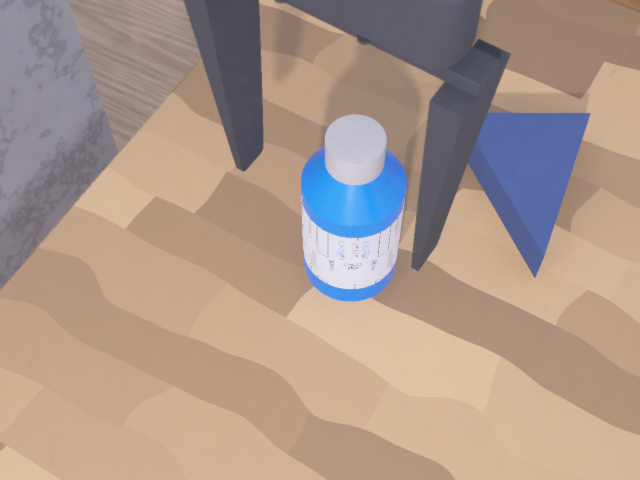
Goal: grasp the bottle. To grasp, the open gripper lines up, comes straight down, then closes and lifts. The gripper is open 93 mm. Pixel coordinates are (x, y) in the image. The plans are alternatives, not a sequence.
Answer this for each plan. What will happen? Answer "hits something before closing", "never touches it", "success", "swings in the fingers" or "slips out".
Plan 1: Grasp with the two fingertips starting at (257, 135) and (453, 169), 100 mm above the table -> success
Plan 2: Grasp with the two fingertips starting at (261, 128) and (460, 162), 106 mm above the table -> success
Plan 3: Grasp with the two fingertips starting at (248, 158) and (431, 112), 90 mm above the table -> slips out
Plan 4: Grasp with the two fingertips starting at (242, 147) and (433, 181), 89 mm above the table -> success
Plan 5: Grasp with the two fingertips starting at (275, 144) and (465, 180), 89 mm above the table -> success
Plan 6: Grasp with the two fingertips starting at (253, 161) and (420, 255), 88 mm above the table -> slips out
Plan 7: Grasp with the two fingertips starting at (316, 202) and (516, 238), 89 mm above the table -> slips out
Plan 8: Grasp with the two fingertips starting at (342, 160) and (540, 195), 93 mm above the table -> hits something before closing
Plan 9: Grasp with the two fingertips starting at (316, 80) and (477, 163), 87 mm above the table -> never touches it
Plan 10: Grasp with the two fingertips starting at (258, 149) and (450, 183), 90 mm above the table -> success
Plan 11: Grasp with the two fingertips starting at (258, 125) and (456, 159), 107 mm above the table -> success
